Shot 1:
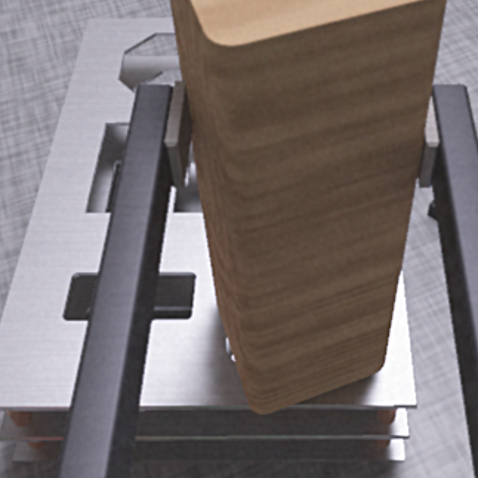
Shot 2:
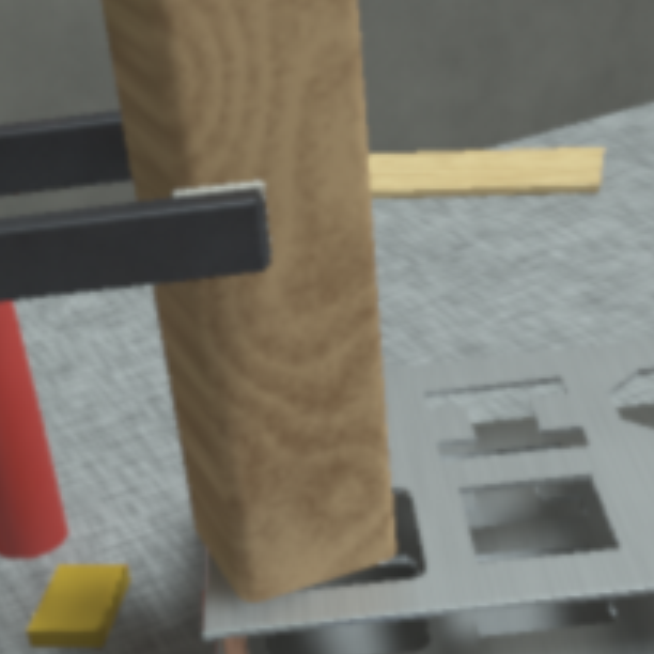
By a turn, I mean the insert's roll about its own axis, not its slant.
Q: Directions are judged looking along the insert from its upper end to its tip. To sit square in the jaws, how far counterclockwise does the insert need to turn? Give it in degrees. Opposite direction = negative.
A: -20
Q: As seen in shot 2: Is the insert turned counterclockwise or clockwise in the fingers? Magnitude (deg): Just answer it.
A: 20° counterclockwise
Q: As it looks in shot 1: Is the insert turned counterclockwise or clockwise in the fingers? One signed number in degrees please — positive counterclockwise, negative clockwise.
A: 20
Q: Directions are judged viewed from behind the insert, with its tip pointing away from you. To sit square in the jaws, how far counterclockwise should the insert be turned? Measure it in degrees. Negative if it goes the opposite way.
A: -20
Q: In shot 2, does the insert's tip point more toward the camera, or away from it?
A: away
